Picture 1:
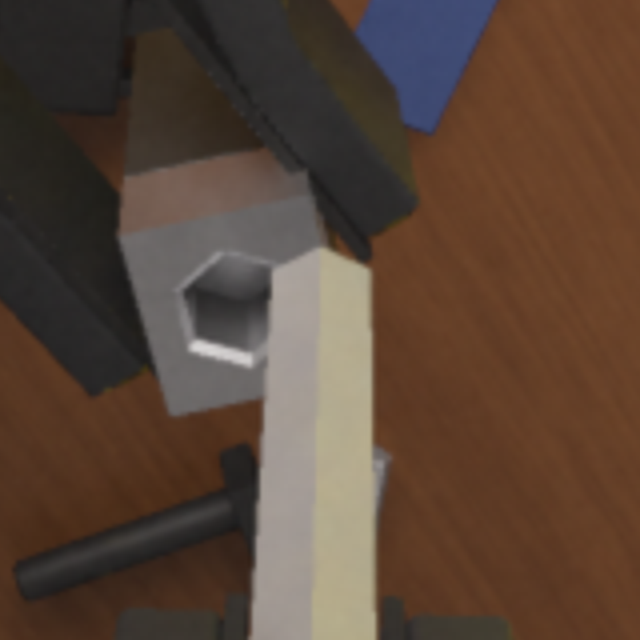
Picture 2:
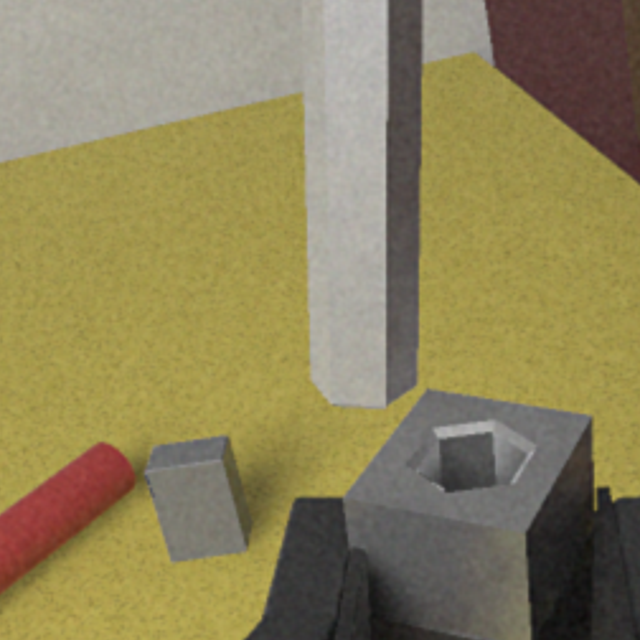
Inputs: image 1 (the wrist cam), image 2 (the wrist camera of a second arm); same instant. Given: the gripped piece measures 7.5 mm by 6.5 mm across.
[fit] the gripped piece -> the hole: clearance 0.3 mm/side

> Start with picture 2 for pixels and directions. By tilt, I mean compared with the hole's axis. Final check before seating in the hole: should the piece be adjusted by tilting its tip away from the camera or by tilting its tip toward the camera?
It should be adjusted by tilting its tip 2° away from the camera.
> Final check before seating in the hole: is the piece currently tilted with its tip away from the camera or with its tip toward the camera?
It is tilted with its tip 2° toward the camera.
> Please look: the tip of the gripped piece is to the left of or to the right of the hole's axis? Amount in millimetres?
left, 7.2 mm
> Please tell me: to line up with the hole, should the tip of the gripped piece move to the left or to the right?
right
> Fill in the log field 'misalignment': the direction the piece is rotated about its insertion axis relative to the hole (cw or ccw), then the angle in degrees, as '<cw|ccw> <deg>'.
cw 11
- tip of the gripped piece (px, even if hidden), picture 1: (321, 291)
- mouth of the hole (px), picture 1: (237, 308)
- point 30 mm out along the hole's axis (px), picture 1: (243, 536)
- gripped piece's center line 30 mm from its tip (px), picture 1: (315, 566)
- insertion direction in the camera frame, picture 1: [-0.05, -0.46, 0.89]
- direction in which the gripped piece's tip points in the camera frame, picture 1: [0.01, -0.53, 0.85]
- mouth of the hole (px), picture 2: (472, 455)
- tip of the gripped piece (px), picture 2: (364, 387)
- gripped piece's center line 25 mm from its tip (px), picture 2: (362, 37)
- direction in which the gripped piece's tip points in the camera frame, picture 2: [-0.03, 0.90, 0.44]
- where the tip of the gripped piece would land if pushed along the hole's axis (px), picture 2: (373, 464)
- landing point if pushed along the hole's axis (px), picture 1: (317, 250)
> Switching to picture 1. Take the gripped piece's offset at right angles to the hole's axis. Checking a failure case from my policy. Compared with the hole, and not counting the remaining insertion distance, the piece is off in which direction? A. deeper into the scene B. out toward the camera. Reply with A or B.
B
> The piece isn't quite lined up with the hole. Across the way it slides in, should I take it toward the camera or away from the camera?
away
